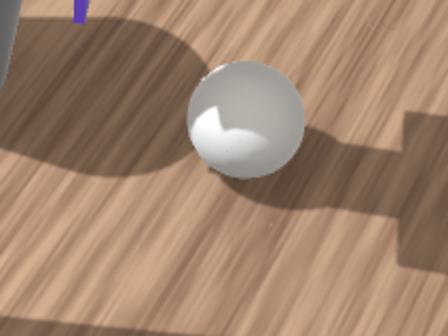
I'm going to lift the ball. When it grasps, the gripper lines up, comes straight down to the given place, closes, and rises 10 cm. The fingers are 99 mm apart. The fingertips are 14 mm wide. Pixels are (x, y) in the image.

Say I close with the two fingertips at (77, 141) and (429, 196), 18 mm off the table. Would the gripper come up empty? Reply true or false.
true
